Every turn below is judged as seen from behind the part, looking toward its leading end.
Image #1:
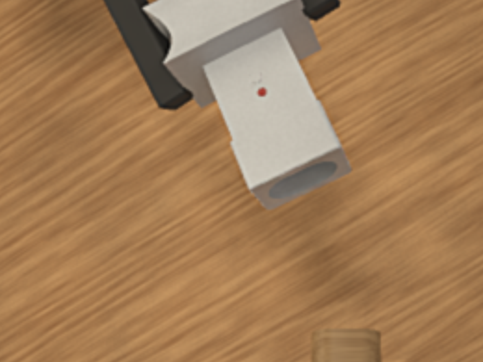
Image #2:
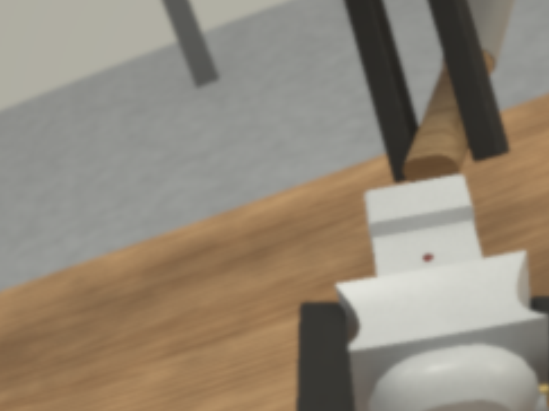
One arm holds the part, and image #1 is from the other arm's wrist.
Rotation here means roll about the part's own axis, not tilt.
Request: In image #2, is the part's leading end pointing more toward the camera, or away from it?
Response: Away
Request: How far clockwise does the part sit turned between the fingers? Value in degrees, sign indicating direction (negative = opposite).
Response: -11.1
